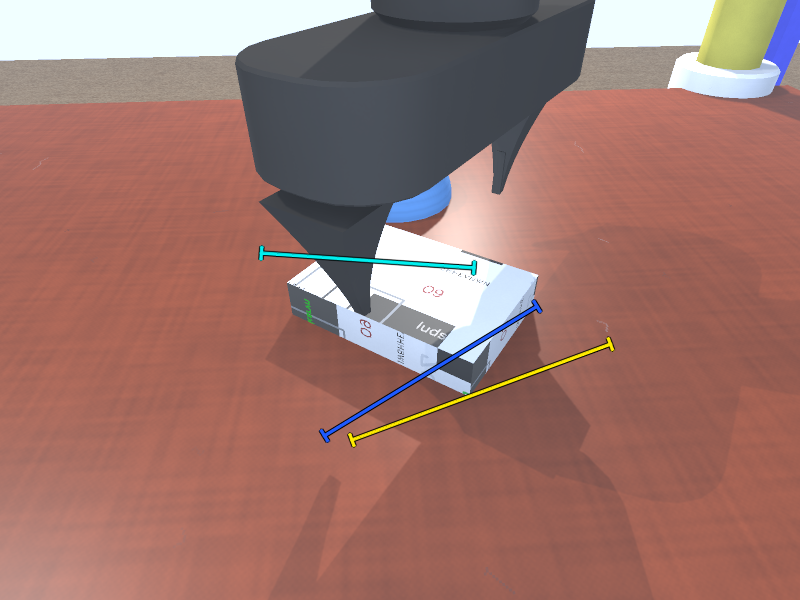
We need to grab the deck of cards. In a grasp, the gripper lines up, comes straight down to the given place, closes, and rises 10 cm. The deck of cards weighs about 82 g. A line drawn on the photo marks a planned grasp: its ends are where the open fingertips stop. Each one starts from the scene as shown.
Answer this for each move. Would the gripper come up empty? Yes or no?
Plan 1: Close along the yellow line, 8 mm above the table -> Yes
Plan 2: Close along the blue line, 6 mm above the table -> Yes
